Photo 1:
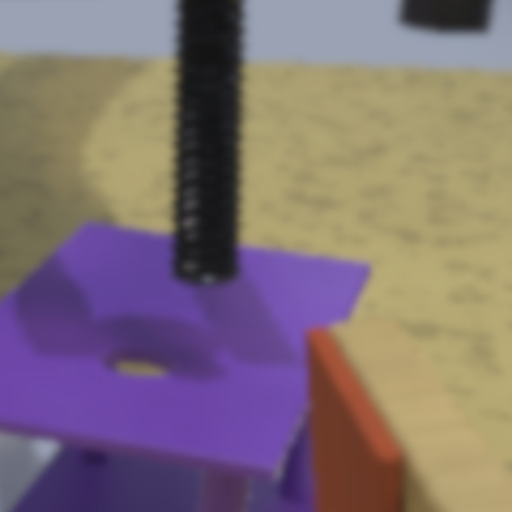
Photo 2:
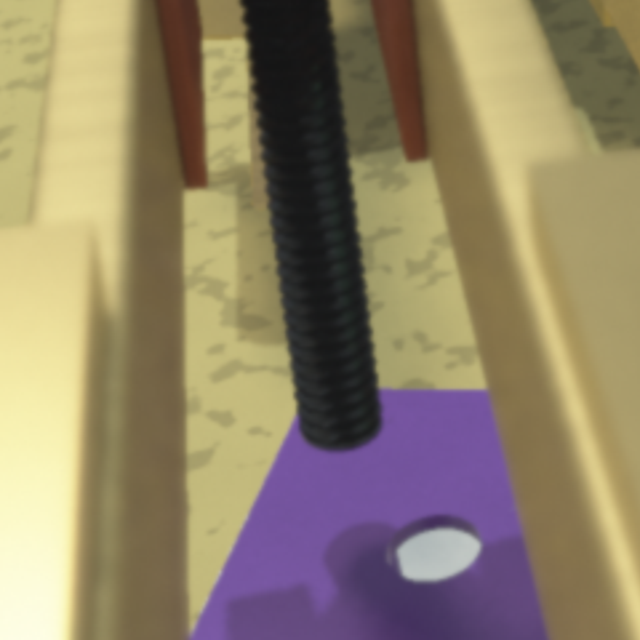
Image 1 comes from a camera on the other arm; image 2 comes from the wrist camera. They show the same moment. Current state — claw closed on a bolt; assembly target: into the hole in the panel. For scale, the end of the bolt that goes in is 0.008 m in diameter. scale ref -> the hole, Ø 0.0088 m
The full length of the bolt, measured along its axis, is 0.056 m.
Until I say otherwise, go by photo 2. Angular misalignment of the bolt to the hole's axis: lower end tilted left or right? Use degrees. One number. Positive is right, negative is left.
-5

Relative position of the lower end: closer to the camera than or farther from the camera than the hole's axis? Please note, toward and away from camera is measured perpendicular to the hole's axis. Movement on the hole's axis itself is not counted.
farther

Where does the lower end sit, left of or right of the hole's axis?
left

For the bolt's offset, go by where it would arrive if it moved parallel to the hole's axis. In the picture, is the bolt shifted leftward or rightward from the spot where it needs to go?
It's shifted leftward.
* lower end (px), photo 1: (205, 276)
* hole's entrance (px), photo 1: (137, 362)
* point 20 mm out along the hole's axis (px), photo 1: (155, 190)
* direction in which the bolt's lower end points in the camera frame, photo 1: [0.02, 0.92, 0.39]
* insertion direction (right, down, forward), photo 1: [-0.07, 0.92, 0.38]
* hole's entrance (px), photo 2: (433, 546)
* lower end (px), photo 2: (341, 428)
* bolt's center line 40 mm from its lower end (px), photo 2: (288, 27)
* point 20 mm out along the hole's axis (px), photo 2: (390, 361)
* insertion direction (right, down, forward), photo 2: [0.22, 0.93, 0.30]
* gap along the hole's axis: 1.17 cm
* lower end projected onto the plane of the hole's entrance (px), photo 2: (367, 532)
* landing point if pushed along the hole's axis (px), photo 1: (193, 376)

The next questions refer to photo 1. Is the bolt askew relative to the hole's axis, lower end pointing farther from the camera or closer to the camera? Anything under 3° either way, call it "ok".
ok
